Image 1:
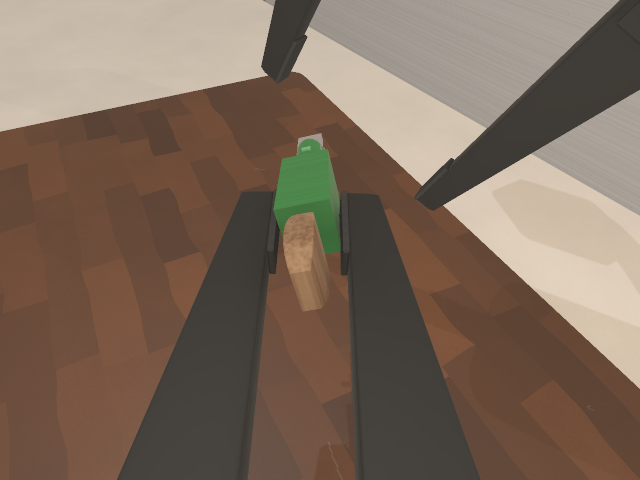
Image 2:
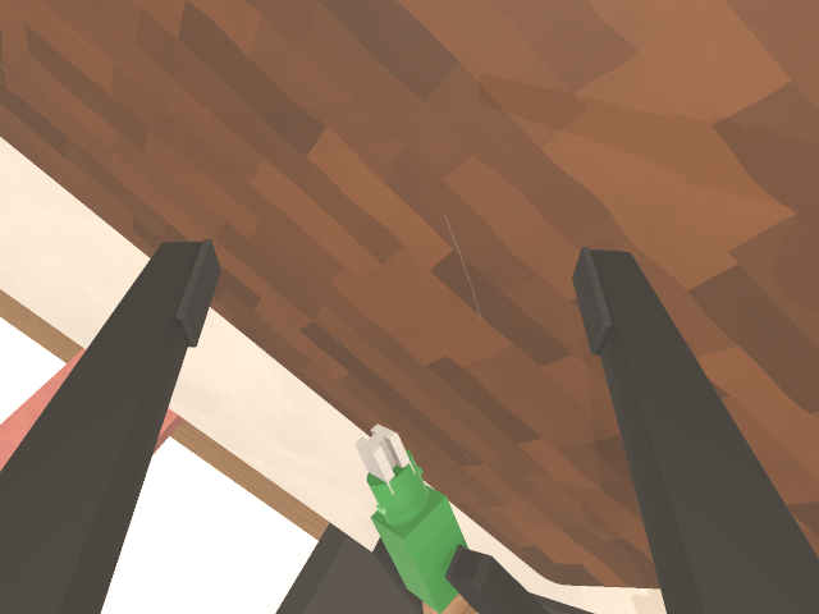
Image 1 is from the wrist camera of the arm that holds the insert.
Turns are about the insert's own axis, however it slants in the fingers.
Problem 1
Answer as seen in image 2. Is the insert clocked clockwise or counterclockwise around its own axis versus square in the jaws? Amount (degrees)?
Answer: Clockwise, 14.2 degrees

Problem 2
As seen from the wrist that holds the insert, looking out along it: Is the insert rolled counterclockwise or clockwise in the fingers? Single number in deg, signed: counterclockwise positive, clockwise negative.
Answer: 14.2

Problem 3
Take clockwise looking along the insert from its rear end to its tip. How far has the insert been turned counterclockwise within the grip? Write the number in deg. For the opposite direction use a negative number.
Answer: 14.2
